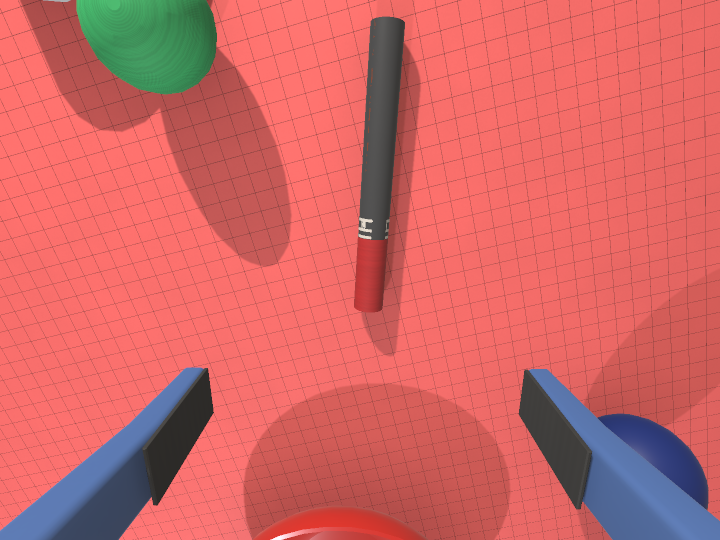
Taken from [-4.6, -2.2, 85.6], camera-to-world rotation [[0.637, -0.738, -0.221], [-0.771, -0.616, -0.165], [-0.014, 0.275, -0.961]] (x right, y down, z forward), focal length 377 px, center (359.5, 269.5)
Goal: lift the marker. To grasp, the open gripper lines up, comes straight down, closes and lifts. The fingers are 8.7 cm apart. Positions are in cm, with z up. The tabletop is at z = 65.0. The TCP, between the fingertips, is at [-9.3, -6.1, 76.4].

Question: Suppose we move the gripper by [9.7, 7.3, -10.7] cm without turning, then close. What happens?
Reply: It's held firmly, and lifts cleanly.

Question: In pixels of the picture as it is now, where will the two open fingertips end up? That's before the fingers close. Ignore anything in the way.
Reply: [284, 30] and [471, 28]

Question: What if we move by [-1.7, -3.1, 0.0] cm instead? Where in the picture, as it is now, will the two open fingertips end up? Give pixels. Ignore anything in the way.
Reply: [265, 485] and [551, 487]
